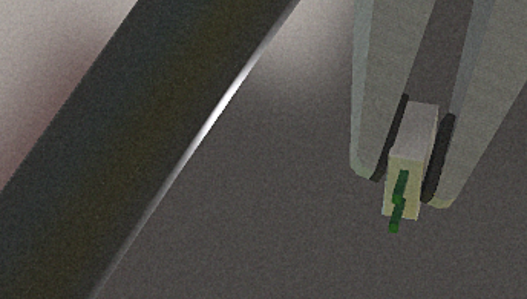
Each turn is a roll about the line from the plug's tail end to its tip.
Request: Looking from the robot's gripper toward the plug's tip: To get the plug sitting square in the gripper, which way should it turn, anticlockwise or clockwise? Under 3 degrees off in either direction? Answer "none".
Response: Anticlockwise
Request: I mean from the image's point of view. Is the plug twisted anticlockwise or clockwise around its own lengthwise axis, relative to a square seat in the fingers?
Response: Anticlockwise
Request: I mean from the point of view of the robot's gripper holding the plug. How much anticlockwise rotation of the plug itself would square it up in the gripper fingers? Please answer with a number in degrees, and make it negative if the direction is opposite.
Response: 18.5
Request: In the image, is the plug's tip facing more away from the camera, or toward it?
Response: Toward
